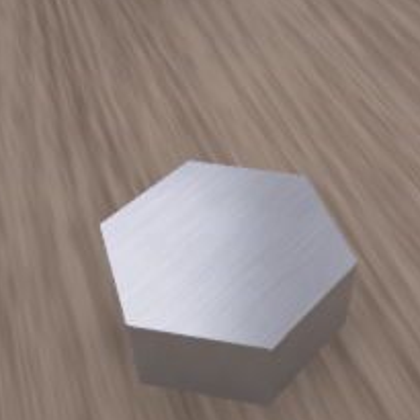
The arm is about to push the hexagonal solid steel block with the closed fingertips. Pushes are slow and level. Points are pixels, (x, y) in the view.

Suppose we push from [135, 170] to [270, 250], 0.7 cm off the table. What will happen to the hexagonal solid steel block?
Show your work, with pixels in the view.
In the view, it goes mostly right.
The center of mass is at [225, 275]. Projected to the push's height, it's at [226, 287].
The push's line passes above the center of mass.
Pushing right, above the center of mass, turns it clockwise.
Answer: It slides, and turns clockwise by about 25° (seen from above).
